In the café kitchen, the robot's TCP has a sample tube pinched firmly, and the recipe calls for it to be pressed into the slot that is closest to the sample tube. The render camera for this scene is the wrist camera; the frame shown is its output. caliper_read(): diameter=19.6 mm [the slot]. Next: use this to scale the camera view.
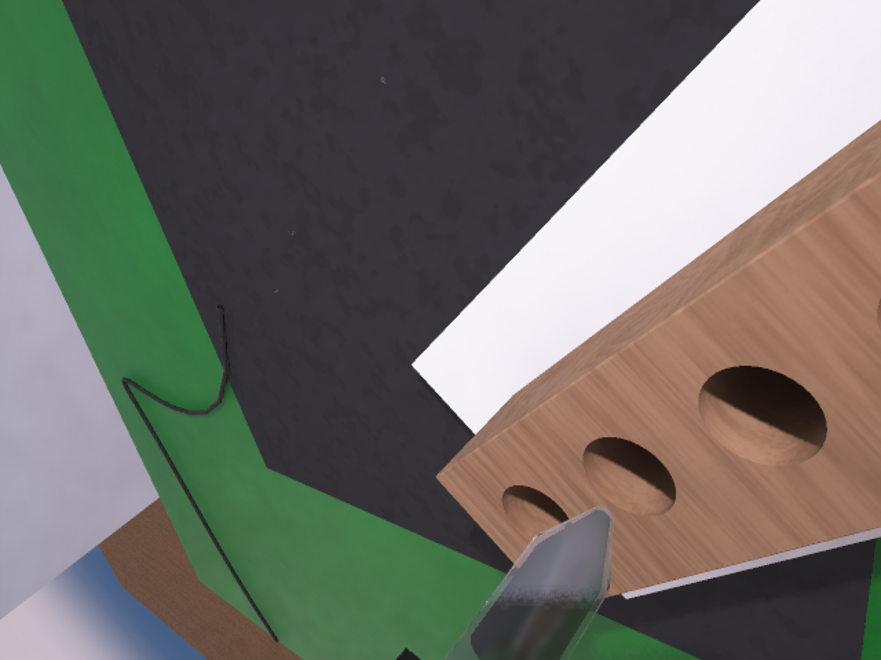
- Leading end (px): (604, 513)
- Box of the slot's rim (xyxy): [582, 437, 675, 516]
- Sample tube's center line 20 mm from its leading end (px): (552, 591)
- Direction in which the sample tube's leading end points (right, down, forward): [0.59, -0.50, 0.63]
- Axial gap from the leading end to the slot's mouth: 9 mm
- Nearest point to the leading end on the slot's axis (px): (606, 508)
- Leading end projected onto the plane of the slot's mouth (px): (625, 482)

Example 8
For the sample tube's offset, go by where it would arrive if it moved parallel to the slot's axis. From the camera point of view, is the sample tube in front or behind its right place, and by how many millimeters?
Behind, 2 mm

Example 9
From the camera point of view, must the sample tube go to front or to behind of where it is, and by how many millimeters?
To front, 2 mm
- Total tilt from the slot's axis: 0°
